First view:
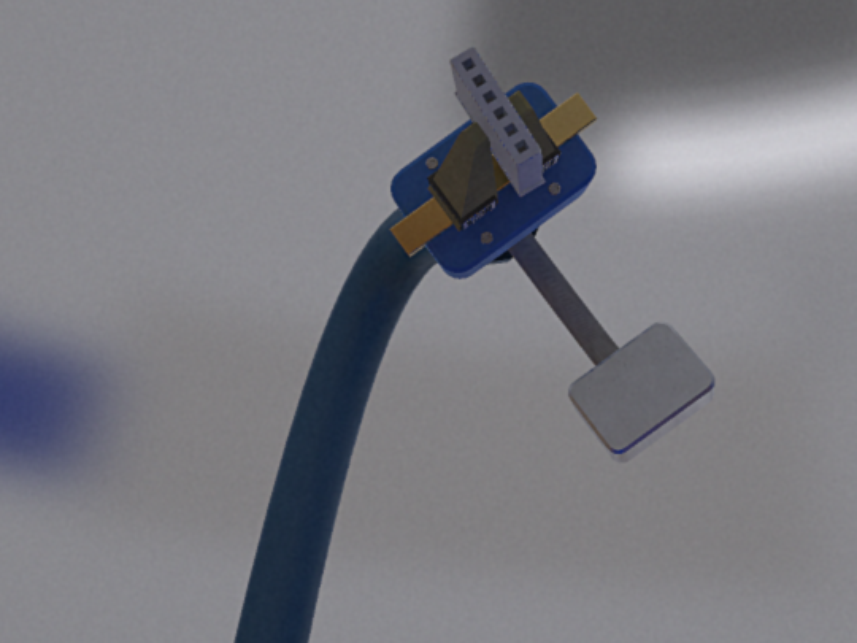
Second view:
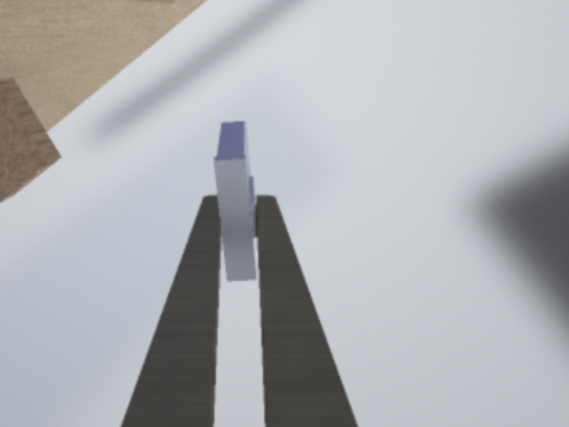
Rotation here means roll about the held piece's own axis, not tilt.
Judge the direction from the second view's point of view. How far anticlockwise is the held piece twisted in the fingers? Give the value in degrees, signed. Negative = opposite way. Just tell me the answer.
5

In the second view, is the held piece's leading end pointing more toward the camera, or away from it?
away

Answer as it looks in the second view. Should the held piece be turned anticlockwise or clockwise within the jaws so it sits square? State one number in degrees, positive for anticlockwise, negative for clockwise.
-5
